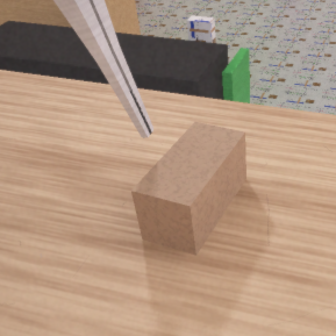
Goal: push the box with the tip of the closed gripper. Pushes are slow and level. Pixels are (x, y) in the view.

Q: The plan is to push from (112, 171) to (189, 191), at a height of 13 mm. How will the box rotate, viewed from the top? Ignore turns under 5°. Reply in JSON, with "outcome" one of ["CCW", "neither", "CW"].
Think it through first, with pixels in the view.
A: In the view, it goes mostly right.
The center of mass is at (195, 183). Projected to the push's height, it's at (196, 193).
The push's line passes through the center of mass.
Pushing right, through the center of mass, slides it with almost no turn.
Answer: {"outcome": "neither"}
